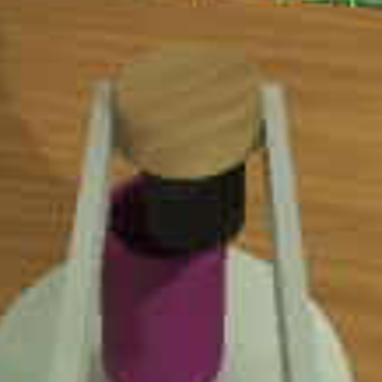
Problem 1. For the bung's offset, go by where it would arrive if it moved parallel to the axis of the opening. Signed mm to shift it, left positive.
5.7 mm
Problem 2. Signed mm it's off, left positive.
-5.7 mm
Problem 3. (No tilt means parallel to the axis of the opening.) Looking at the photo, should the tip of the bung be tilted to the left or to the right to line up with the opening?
To the left.
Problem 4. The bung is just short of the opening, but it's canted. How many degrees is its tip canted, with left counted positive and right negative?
-5°
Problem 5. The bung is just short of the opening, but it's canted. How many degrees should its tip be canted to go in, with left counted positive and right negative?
+5°
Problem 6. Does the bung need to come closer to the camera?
No.
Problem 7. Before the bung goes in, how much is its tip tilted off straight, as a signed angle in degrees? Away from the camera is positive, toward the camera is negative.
-4°
